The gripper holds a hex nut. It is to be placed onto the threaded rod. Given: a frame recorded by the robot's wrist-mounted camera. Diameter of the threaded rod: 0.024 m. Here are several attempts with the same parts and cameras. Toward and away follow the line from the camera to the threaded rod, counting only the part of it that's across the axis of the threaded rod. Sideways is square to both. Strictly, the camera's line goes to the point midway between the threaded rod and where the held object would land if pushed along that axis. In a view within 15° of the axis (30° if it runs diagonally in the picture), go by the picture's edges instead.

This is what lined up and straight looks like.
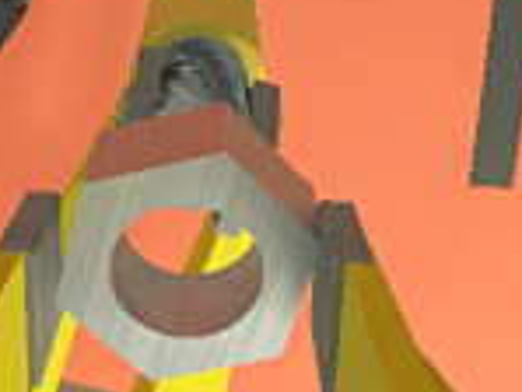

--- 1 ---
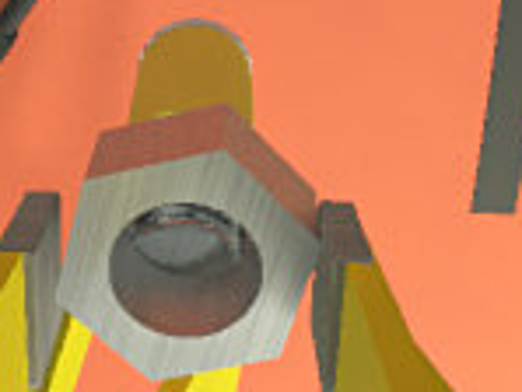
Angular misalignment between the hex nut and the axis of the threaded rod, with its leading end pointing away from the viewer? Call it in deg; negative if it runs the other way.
3

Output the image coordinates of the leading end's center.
(191, 215)

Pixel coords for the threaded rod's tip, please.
(180, 278)

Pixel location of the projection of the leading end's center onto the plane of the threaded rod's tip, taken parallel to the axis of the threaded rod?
(191, 211)

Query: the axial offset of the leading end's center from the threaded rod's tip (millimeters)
1.3 mm

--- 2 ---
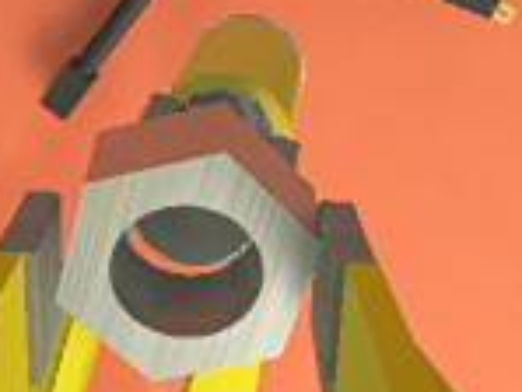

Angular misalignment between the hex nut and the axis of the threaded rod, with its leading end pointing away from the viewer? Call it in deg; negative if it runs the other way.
-3

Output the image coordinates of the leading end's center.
(190, 213)

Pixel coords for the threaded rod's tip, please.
(193, 212)

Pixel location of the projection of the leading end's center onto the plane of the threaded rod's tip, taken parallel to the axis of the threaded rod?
(194, 201)

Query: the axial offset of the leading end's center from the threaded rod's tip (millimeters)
5.8 mm

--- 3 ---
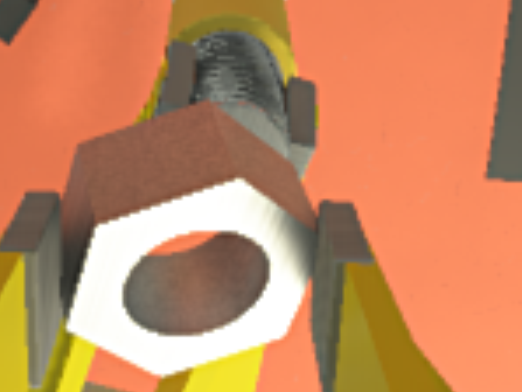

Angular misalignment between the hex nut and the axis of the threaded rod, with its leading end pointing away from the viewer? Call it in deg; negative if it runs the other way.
-14

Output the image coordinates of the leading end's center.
(170, 202)

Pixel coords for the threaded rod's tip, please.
(229, 159)

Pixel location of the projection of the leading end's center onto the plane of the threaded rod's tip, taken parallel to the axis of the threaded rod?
(174, 159)

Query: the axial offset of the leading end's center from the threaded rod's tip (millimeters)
17.0 mm

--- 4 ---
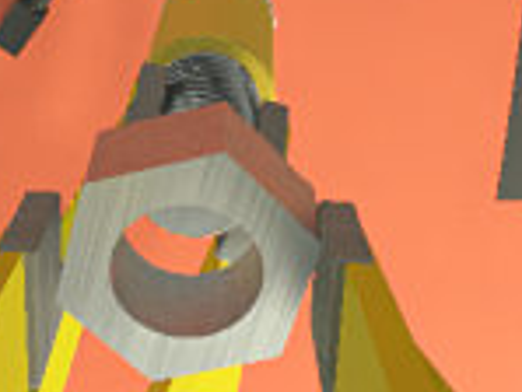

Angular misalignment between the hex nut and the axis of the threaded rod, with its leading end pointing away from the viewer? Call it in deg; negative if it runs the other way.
0

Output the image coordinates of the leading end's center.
(190, 213)

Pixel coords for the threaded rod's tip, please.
(194, 185)

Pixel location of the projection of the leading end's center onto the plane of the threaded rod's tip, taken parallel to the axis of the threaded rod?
(194, 185)

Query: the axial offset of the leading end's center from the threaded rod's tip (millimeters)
11.3 mm

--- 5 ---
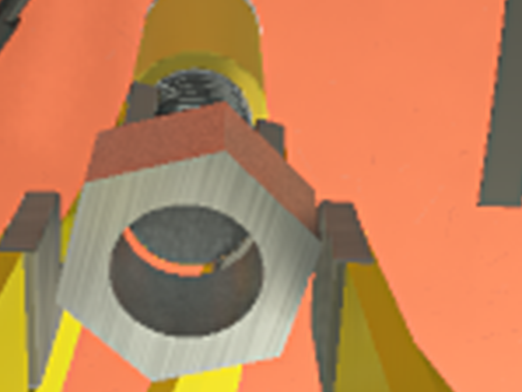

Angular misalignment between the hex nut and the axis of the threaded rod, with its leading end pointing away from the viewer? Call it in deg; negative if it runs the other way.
1

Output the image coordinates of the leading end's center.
(190, 214)

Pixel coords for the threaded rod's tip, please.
(190, 211)

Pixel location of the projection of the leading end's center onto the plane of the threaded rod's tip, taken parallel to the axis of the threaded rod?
(190, 213)

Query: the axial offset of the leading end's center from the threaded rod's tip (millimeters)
0.4 mm

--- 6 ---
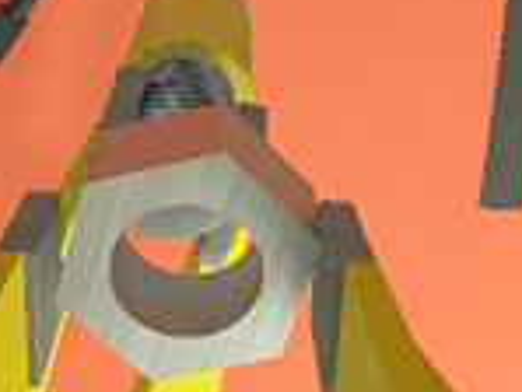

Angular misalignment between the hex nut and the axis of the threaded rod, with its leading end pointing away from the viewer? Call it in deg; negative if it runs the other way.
-1

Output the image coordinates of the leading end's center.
(190, 213)

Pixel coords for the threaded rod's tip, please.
(171, 186)

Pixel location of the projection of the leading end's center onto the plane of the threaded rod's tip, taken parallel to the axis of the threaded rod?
(192, 190)

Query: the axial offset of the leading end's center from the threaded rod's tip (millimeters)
9.3 mm

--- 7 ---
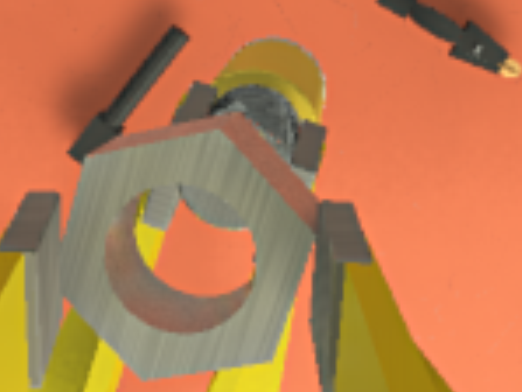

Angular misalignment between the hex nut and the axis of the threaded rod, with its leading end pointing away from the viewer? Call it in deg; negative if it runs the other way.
2

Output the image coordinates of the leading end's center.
(202, 229)

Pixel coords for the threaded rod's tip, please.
(232, 176)

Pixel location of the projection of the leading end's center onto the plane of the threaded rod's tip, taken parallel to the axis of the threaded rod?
(221, 189)

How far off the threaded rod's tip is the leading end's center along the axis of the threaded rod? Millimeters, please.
Can't tell exactly at this size: probably 23 to 45 mm. A closer look would settle it.
